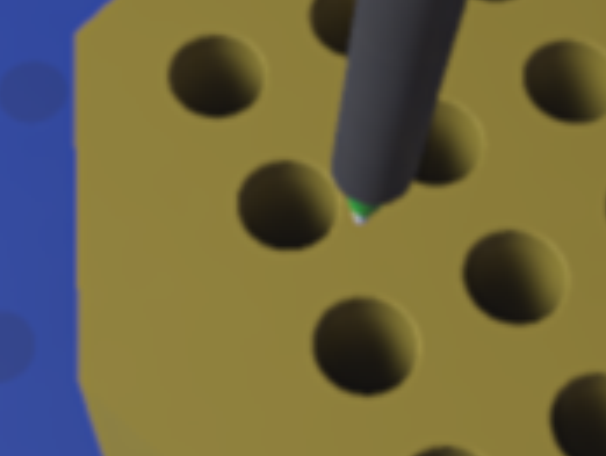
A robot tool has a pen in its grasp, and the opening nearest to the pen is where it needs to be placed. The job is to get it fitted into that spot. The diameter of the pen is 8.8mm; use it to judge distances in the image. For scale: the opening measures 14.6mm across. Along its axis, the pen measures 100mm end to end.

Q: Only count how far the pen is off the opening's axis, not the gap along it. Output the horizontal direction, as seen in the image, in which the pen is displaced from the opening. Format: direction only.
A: left
